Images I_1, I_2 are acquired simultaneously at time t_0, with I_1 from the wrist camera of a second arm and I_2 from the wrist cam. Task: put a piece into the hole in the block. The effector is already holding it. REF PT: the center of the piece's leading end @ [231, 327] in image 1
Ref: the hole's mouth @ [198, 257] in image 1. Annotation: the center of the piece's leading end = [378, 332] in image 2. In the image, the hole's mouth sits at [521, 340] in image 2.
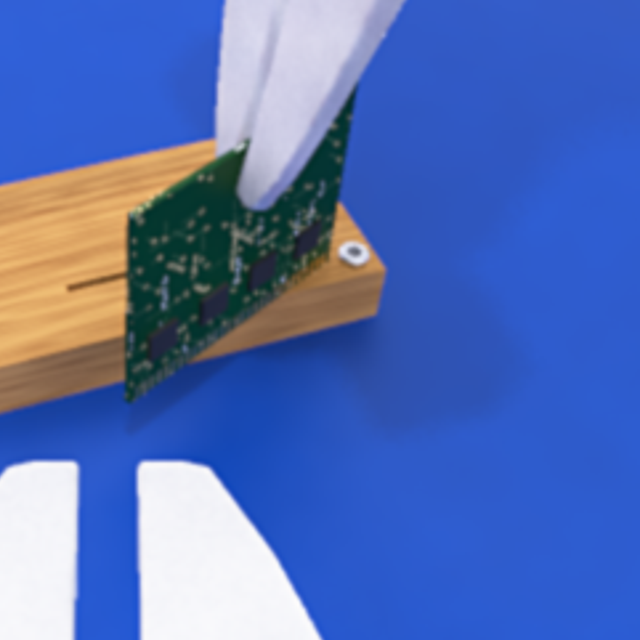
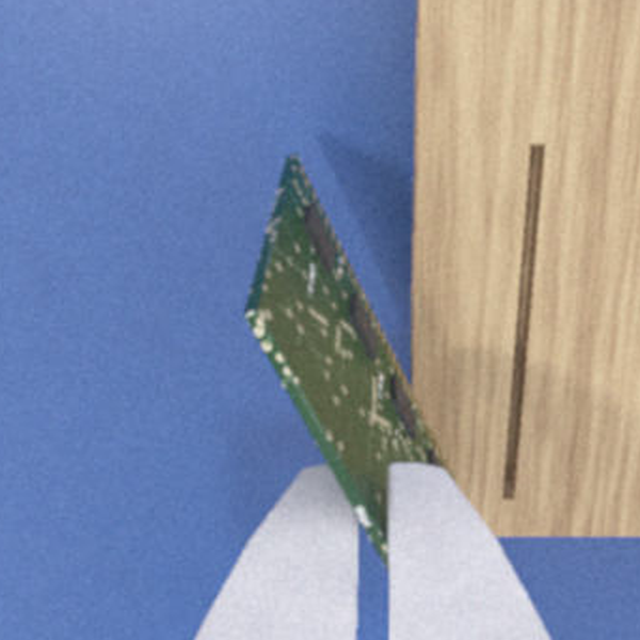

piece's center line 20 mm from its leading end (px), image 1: [239, 258]
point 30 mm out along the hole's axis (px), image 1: [206, 151]
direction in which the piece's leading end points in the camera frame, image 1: [-0.01, 0.63, 0.78]
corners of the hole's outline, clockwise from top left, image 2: [530, 147], [545, 147], [514, 497], [502, 497]
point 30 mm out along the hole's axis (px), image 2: [547, 448]
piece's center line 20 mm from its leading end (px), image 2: [377, 399]
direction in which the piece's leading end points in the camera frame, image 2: [0.01, -0.54, 0.84]
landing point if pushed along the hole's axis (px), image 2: [378, 332]
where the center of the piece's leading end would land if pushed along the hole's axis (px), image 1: [231, 327]
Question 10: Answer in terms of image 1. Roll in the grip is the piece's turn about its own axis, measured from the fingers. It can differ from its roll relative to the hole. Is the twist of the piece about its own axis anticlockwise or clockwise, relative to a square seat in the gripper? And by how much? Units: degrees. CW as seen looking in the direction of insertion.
anticlockwise, 24°
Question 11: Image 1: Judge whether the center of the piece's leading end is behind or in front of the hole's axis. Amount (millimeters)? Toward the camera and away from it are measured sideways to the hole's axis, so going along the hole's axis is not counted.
in front, 20.2 mm
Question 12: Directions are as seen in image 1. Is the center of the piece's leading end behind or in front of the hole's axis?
in front
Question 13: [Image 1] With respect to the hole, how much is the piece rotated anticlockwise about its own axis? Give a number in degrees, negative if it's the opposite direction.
24
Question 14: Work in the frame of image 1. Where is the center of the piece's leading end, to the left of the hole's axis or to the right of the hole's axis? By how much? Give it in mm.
right, 8.4 mm
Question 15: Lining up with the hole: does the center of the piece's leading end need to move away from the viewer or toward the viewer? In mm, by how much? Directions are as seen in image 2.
away, 4.3 mm
